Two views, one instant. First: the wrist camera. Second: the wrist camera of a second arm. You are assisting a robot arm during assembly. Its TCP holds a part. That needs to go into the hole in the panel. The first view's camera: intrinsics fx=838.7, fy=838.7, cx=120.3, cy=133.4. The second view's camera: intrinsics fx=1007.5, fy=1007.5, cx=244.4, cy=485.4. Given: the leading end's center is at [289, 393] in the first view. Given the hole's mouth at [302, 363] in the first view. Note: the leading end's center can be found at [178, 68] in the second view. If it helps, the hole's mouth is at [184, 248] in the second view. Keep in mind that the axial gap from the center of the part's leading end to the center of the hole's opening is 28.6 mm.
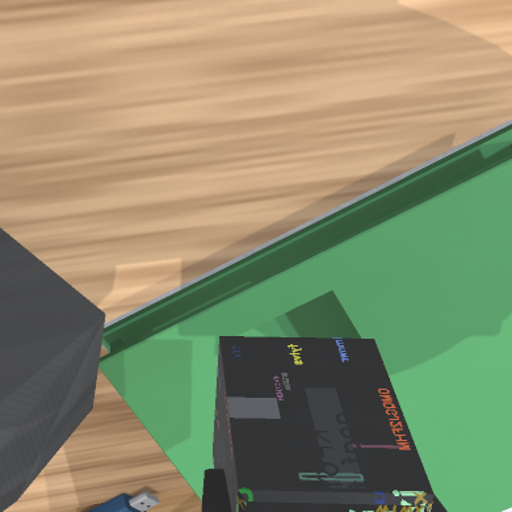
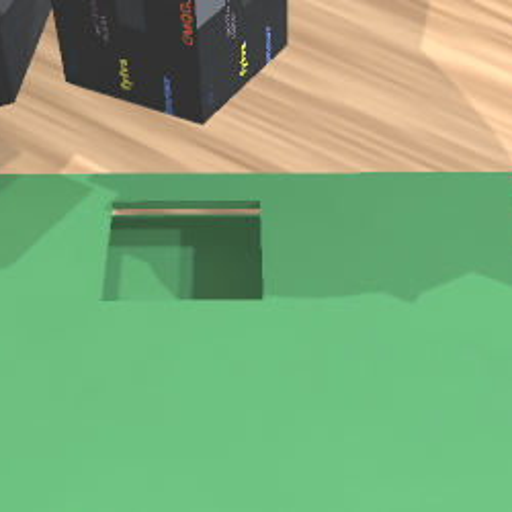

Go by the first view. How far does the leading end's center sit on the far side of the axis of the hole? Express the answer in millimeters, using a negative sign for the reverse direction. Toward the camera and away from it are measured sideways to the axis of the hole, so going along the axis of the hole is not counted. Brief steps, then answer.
The first view: leading end at [289, 393], hole at [302, 363]
The second view: leading end at [178, 68], hole at [184, 248]
Let g be the gap along the axis, d the offset away from the first view's camera, and s the offset to the right in the first view
s ≈ -4.6 mm
In the first view it looks 5.0 mm out along the axis: 0.65 g + 0.76 d + 0.01 s = 5.0
In the second view it looks 33.8 mm out along the axis: 0.78 g - 0.59 d - 0.18 s = 33.8
Solving: g = 28.7 mm, d = -17.9 mm
Answer: -17.9
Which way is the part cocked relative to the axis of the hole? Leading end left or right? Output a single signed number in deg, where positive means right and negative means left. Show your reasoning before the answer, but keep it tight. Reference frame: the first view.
Leading end at [289, 393]
20 mm back along its center line: [305, 467]
If it were straight, that would be at [308, 466]
The difference has a component of 3.5 px left
At about 5.36 px/mm, that's 3.5 / 5.36 = 0.7 mm
Its tail end leans asin(0.7 / 20) = 2° that way, so its leading end points right
Answer: 2
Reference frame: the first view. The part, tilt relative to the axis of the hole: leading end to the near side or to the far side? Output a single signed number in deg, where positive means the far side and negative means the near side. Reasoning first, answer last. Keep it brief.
Leading end at [289, 393]
20 mm back along its center line: [305, 467]
If it were straight, that would be at [308, 466]
The difference has a component of 0.7 px to the far side
At about 4.01 px/mm, that's 0.7 / 4.01 = 0.2 mm
Its tail end leans asin(0.2 / 20) = 1° that way, so its leading end points to the near side
Answer: -1
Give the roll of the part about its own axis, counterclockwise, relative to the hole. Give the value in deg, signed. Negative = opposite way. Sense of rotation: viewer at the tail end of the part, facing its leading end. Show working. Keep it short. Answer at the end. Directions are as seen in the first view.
Across its leading end, its midline runs from [221, 391] to [357, 394]
Matched to the hole, that would run from [229, 419] to [351, 366]
So it's rolled about 31° clockwise
Answer: -31
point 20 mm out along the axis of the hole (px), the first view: [319, 421]
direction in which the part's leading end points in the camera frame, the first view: [0.03, -0.42, 0.91]
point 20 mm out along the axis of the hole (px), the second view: [179, 163]
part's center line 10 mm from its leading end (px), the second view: [174, 18]
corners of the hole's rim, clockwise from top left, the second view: [111, 201], [259, 200], [263, 300], [100, 300]
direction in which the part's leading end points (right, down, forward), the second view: [0.03, 0.62, 0.79]
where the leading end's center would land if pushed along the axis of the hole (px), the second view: [184, 194]
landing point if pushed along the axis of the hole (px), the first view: [267, 312]
